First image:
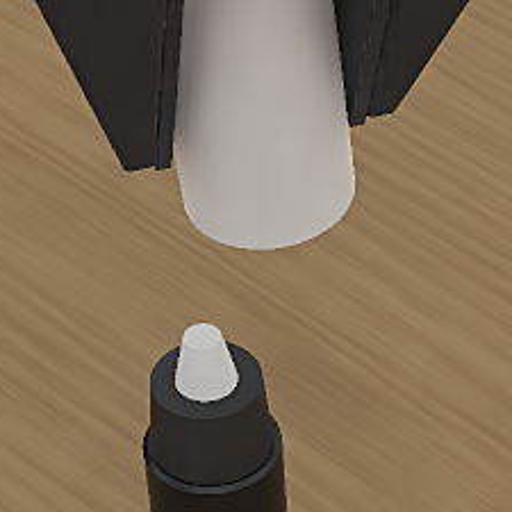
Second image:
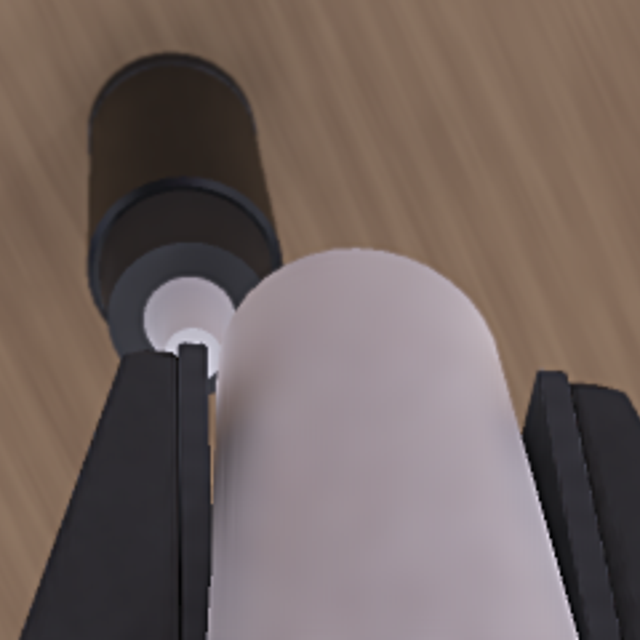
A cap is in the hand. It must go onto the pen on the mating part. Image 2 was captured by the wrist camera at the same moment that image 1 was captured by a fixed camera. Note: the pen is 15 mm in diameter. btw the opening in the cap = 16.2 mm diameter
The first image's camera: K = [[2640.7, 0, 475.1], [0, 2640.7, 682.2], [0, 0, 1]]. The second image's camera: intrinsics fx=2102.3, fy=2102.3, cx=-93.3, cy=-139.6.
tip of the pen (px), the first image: (202, 336)
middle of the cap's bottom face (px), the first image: (269, 192)
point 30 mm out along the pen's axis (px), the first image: (182, 133)
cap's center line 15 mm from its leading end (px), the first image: (253, 88)
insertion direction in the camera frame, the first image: [-0.01, 0.63, 0.77]
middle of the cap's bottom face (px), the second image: (357, 379)
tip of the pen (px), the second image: (193, 355)
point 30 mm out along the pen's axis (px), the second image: (212, 547)
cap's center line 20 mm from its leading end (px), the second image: (373, 513)
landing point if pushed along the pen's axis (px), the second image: (335, 300)
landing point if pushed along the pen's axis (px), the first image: (275, 286)

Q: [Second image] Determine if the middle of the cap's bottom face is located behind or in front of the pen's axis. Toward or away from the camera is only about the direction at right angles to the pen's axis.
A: in front

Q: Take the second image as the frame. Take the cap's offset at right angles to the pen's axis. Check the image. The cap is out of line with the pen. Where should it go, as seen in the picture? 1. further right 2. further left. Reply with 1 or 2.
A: 2

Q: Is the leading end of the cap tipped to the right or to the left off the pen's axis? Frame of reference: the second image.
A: right

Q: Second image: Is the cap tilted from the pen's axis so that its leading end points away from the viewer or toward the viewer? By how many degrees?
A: 1.4° away

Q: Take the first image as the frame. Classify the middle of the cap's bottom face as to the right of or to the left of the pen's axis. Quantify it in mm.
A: 9.1 mm right
